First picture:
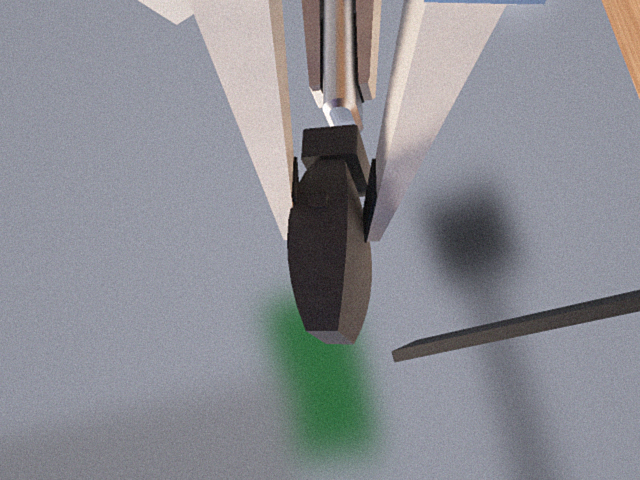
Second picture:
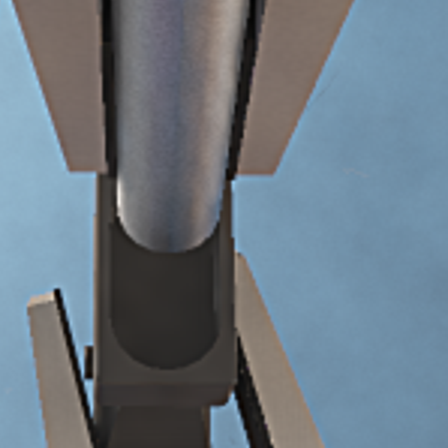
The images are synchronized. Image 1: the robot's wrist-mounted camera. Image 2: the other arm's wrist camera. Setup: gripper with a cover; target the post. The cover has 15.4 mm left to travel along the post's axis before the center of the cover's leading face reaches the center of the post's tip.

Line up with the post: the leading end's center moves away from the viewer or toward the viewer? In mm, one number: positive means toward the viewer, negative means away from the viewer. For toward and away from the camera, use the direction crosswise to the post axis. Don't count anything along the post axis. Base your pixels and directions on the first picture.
-7
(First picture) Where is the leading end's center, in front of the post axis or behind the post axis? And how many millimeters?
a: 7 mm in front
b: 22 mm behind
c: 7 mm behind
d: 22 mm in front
a
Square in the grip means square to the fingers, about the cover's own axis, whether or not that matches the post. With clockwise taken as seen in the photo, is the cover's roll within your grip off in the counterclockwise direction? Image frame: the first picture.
Yes
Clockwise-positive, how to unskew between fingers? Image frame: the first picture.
+14°
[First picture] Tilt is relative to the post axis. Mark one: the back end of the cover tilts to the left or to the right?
left
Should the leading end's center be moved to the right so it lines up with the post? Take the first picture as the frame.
yes
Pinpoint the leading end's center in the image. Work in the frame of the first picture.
[339, 150]
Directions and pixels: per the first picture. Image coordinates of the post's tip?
[343, 123]
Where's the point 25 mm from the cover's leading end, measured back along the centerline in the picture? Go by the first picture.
[336, 220]
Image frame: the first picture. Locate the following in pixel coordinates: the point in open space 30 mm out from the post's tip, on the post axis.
[344, 200]
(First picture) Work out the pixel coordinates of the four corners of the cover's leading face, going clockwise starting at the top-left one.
[301, 128], [357, 123], [371, 170], [324, 173]
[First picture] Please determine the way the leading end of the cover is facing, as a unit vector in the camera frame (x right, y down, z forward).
[0.05, -0.95, 0.32]
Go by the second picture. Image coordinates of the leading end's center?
[165, 266]
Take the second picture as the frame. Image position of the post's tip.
[169, 160]
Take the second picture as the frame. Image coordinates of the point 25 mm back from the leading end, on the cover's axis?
[153, 328]
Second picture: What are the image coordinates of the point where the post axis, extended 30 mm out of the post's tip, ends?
[164, 251]
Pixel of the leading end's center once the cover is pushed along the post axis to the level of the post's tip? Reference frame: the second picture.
[168, 220]
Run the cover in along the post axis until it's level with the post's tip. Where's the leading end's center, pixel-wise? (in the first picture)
[338, 111]
